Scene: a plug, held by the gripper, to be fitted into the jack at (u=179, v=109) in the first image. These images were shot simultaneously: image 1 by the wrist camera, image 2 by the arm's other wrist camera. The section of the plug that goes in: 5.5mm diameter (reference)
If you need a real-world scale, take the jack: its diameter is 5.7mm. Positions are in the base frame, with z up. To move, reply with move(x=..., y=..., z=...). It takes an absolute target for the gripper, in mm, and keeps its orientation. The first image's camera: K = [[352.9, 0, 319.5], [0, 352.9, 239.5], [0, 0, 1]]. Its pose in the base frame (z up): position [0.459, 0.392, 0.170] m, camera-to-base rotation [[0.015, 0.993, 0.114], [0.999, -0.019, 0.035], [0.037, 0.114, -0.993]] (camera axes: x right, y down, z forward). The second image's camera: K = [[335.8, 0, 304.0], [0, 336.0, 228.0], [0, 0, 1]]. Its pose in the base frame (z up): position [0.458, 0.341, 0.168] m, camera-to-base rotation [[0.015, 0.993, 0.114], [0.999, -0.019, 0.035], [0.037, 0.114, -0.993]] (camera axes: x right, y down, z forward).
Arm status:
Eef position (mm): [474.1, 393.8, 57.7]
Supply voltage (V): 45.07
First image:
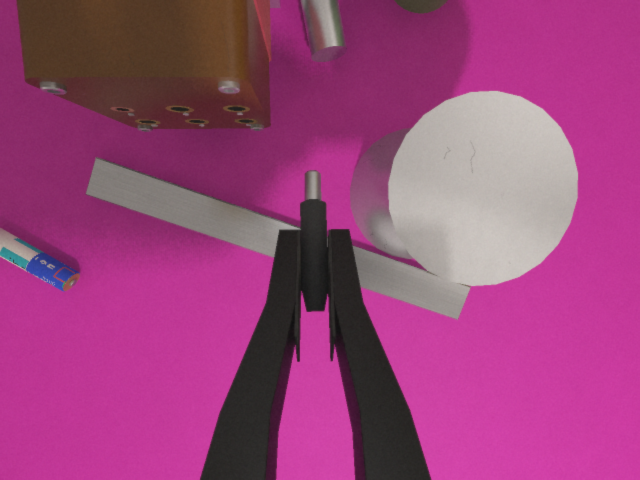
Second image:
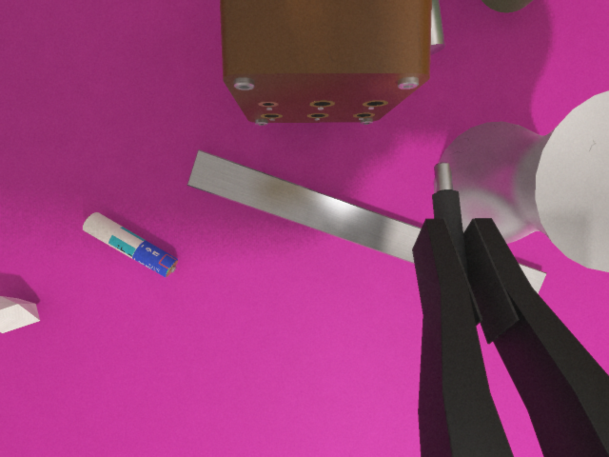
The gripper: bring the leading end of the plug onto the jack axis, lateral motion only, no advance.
move(x=474.1, y=351.7, z=58.9)

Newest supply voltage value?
45.07 V
